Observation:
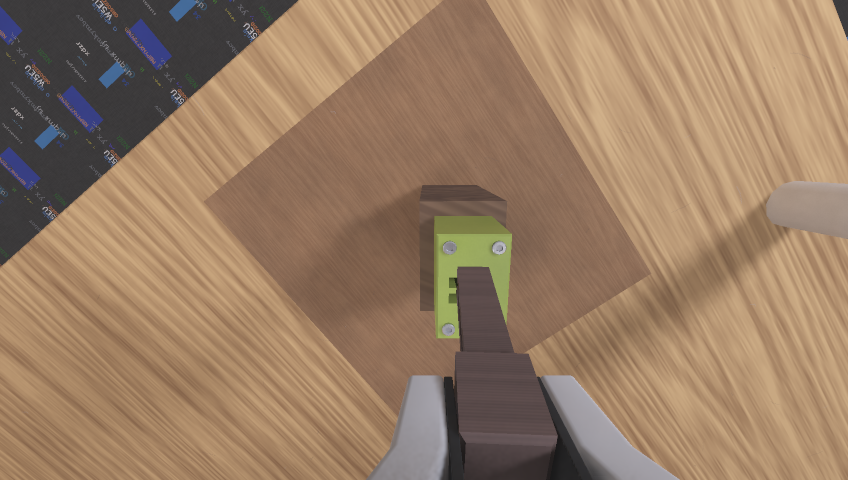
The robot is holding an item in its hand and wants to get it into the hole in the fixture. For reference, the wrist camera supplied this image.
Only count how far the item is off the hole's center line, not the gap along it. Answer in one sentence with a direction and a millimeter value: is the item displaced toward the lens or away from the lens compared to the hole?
It is displaced 14.5 mm toward the lens.
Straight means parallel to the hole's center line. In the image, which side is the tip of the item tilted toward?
Right
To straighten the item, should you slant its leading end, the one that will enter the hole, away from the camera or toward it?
away
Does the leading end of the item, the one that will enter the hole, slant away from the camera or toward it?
toward
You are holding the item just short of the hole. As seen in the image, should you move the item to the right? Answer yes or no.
No
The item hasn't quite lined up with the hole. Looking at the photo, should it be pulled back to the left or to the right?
It should be pulled back to the left.
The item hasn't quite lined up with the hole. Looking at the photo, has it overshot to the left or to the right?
It has overshot to the right.
